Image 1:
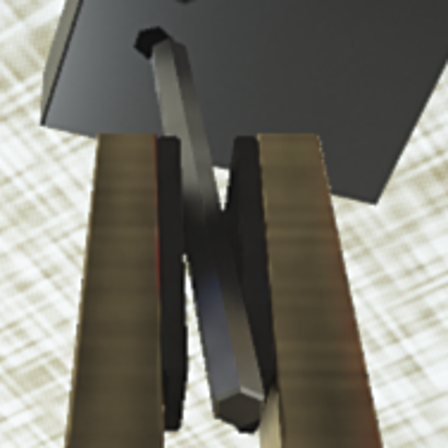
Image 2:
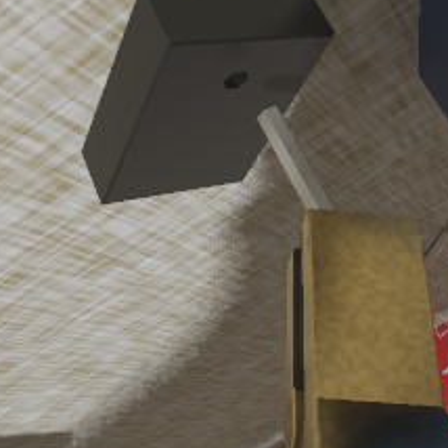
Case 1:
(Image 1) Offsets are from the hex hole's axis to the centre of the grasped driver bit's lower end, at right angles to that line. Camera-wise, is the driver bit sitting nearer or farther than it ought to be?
nearer

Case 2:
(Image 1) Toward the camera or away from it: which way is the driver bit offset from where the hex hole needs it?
Toward

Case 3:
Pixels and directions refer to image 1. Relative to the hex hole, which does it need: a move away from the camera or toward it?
away

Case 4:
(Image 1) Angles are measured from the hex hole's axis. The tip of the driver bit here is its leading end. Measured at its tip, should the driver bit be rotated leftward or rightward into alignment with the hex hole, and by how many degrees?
Rightward, 3°

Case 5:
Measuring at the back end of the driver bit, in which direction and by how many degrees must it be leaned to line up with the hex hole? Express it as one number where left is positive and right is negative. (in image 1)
+3°

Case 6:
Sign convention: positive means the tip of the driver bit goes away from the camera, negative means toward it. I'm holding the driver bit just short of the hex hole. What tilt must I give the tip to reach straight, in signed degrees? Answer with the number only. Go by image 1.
-2

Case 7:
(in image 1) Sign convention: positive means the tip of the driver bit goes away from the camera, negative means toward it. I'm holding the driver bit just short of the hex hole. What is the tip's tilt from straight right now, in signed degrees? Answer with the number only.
2

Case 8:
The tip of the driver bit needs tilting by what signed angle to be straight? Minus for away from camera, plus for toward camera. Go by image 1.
+2°

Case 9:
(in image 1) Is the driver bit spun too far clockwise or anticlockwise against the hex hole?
anticlockwise

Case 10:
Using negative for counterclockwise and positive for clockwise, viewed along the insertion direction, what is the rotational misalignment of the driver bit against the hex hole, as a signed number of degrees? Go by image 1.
-16°

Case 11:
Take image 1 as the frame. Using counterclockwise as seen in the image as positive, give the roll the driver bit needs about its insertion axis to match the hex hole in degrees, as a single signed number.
-16

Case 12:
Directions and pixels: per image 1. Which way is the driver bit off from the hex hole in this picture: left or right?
right
